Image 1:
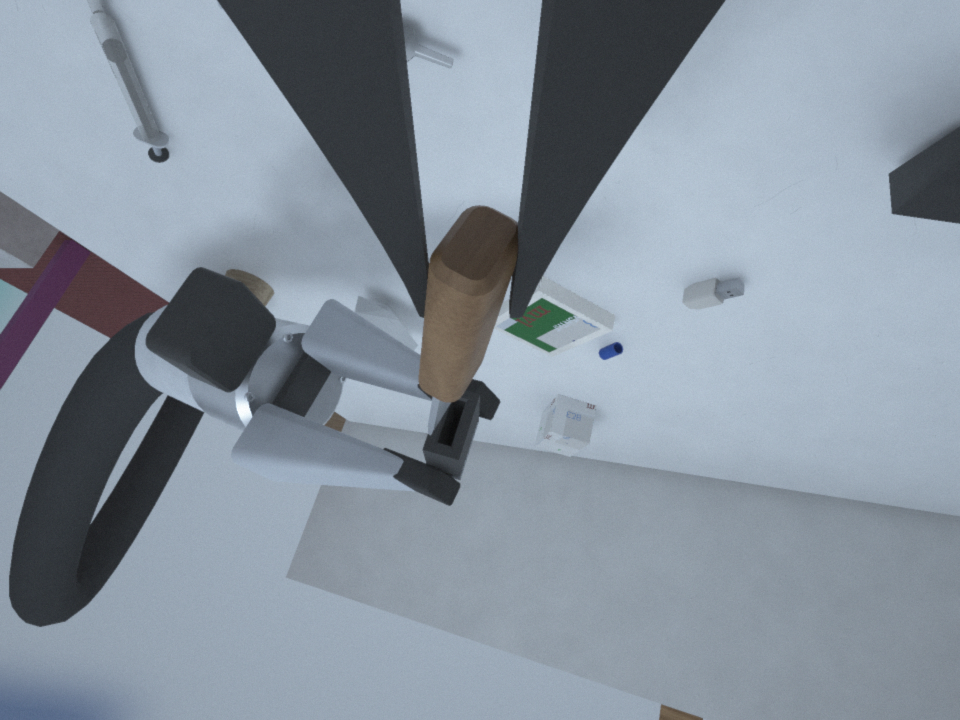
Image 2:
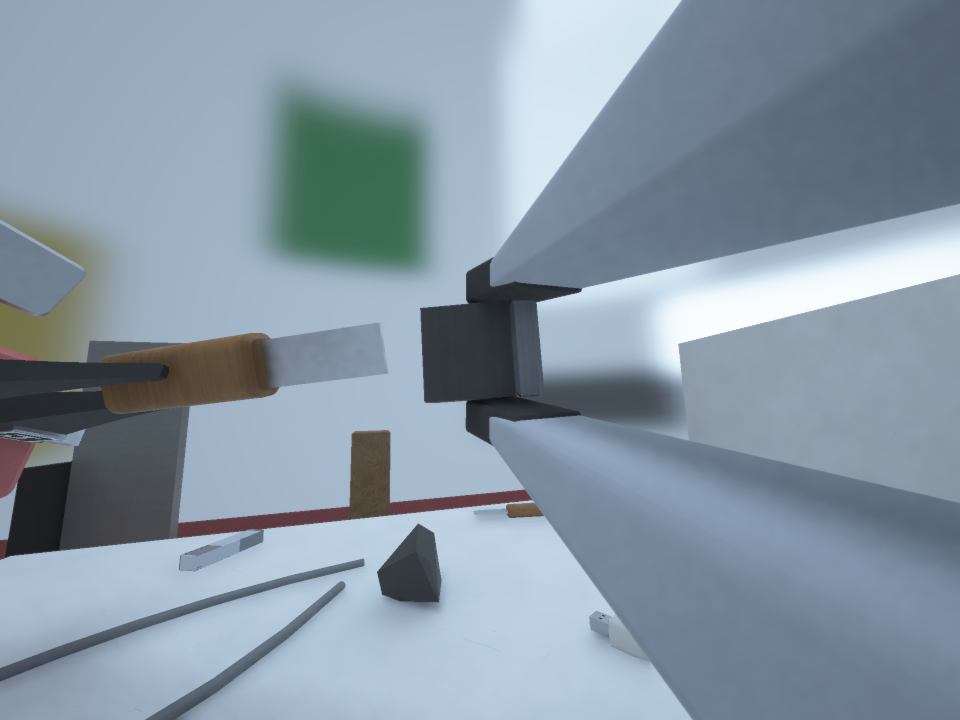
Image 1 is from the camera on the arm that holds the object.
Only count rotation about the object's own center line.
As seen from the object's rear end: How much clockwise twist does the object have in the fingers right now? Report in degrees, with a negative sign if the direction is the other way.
28.8

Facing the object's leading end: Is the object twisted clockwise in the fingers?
No
